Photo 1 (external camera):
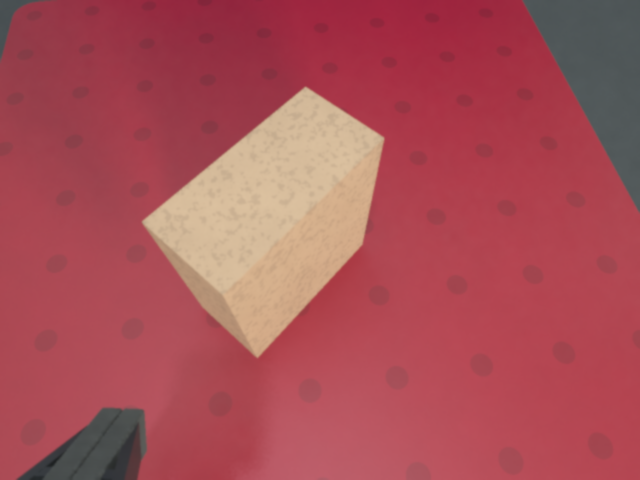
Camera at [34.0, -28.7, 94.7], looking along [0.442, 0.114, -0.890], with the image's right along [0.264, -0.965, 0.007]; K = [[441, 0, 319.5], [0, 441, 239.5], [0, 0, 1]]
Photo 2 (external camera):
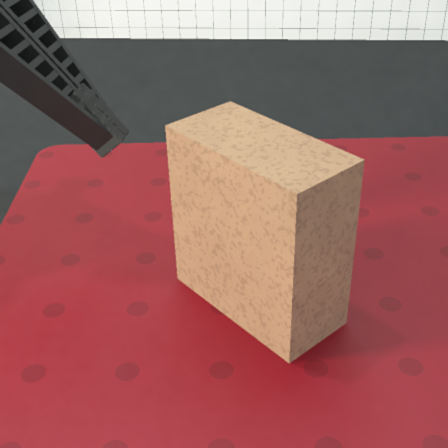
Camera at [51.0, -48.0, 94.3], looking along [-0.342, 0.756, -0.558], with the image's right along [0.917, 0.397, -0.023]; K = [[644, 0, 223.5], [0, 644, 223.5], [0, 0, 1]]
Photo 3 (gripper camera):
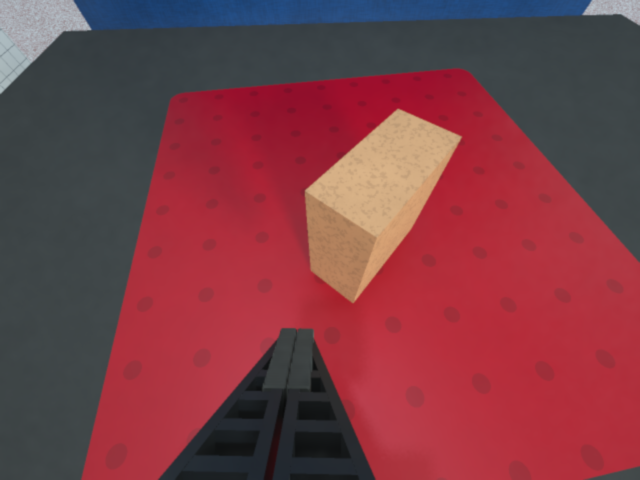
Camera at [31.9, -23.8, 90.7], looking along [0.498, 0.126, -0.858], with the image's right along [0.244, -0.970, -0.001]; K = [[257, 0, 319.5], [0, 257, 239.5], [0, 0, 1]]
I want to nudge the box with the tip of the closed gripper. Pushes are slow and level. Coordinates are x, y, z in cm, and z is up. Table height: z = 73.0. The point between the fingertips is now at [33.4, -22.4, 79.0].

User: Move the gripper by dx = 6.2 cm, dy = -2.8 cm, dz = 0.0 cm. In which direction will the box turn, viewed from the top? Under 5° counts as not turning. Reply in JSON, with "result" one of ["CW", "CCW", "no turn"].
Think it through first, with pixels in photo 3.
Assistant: The push goes from [297, 345] to [380, 238].
In photo 3, it goes mostly up.
The center of mass is at [373, 215]. Projected to the push's height, it's at [378, 198].
The push's line passes right of the center of mass.
Pushing up, right of the center of mass, turns it counterclockwise.
Answer: {"result": "CCW"}

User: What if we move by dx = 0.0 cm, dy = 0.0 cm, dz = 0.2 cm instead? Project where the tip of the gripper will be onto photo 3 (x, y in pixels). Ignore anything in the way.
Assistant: [297, 344]

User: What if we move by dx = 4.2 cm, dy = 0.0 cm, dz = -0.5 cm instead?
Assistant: [321, 263]
